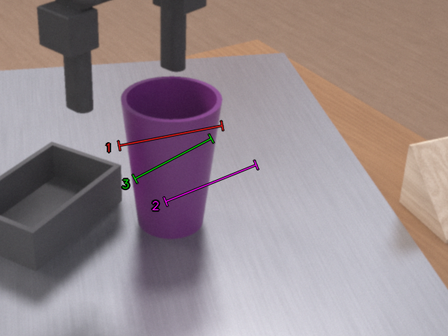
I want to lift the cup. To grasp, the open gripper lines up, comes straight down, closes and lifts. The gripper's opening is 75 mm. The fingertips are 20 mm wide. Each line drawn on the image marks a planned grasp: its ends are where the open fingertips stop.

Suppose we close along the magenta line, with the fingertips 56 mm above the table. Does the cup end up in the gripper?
No.
